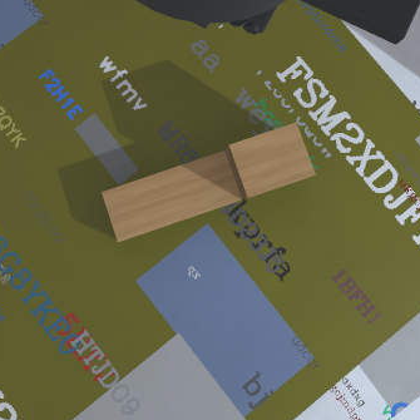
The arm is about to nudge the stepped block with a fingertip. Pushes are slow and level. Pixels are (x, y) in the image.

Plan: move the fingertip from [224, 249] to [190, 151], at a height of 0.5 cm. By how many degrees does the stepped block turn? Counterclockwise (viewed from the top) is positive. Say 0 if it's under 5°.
-45

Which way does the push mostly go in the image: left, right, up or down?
up
